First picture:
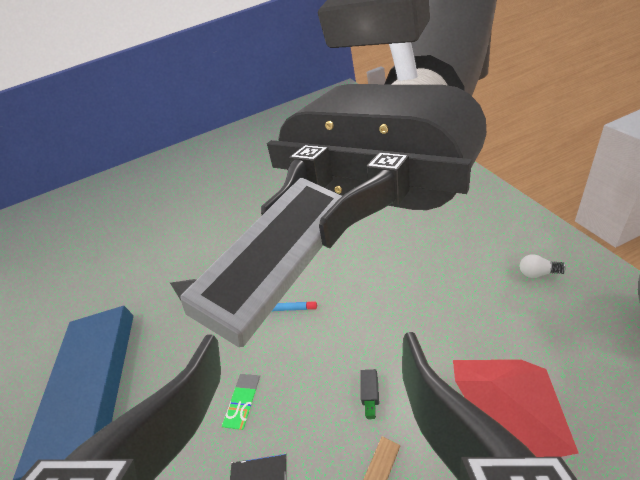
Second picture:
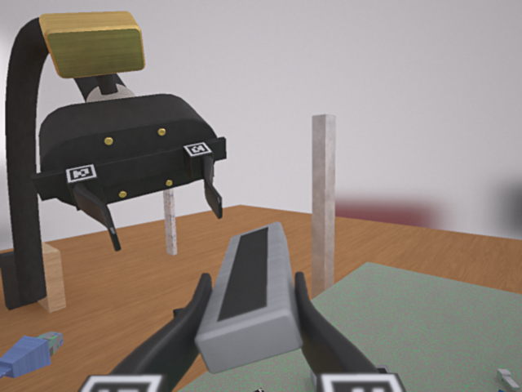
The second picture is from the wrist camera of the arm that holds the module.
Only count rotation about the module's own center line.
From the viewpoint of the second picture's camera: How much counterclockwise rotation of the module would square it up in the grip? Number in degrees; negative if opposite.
-18
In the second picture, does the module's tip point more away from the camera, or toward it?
away
